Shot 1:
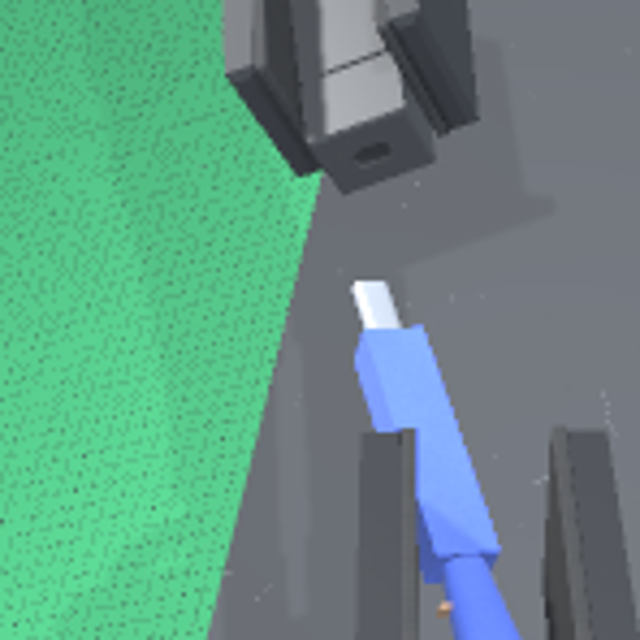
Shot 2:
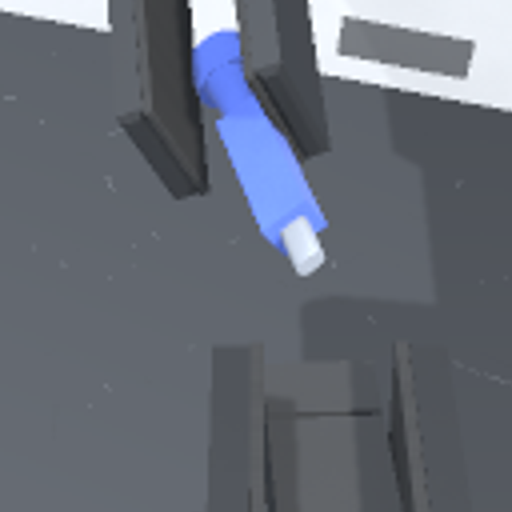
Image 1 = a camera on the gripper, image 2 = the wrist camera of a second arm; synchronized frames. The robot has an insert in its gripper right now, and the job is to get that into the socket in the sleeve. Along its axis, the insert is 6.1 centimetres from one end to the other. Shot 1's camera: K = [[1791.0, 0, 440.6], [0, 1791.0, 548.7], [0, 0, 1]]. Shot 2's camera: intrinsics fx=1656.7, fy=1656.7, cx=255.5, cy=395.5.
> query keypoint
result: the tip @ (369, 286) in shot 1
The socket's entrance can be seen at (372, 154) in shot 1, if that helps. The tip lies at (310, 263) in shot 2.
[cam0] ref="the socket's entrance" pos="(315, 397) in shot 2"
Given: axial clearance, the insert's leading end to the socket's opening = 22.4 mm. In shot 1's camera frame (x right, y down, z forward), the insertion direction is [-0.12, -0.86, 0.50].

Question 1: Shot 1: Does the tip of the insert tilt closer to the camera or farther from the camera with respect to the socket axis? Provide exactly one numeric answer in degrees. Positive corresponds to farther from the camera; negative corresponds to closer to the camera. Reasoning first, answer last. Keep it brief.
If it were straight, the insert would be seen about 52° from end-on
It's seen about 50° from end-on
Its tail end leans 52 - 50 = 2° closer to the camera, so its tip points farther from the camera
Final answer: 2
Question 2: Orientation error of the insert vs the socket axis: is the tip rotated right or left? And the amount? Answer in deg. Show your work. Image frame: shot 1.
Tip at (369, 286)
30 mm back along its center line: (439, 496)
If it were straight, that would be at (398, 511)
The difference has a component of 42.0 px right
At about 9.54 px/mm, that's 42.0 / 9.54 = 4.4 mm
Its tail end leans asin(4.4 / 30) = 8° that way, so its tip points left
Final answer: left, 8°
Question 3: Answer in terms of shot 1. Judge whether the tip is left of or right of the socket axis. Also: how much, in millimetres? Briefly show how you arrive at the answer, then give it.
Tip at (369, 286), socket at (372, 154)
Gap along the axis ≈ 22.4 mm
Pushed straight in, it lands at (350, 139)
Its miss has a component of 20.3 px left
Scale that way ≈ 8.31 px/mm
Offset = 20.3 / 8.31 = 2.4 mm
Final answer: left, 2.4 mm
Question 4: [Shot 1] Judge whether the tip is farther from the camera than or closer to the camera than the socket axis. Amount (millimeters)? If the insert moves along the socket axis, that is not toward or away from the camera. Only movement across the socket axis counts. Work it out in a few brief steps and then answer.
Shot 1: tip at (369, 286), socket at (372, 154)
Shot 2: tip at (310, 263), socket at (315, 397)
Let g be the gap along the axis, d the offset away from shot 1's camera, and s the offset to the right in shot 1
s ≈ -2.4 mm
In shot 1 it looks 14.4 mm out along the axis: 0.74 g + 0.67 d + 0.01 s = 14.4
In shot 2 it looks 16.6 mm out along the axis: 0.61 g - 0.78 d - 0.14 s = 16.6
Solving: g = 22.5 mm, d = -3.3 mm
Final answer: closer, 3.3 mm
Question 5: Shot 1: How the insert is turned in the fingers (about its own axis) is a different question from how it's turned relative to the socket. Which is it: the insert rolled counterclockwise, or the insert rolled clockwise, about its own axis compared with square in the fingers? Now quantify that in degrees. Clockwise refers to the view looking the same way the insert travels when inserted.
Hard to tell from this view: probably between 29° clockwise and 4° counterclockwise. A closer look or another angle would help.
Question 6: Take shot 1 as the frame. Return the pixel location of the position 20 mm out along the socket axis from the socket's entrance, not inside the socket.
(390, 284)
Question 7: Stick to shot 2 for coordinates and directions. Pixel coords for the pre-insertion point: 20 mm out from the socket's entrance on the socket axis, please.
(301, 300)
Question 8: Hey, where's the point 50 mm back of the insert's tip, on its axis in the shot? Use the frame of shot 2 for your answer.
(230, 86)
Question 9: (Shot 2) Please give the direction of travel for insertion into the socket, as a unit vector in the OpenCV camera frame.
[0.06, 0.61, -0.79]
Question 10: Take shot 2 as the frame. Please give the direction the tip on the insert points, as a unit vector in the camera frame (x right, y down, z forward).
[0.21, 0.59, -0.78]
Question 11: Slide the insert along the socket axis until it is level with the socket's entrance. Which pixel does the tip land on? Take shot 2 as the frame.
(327, 370)
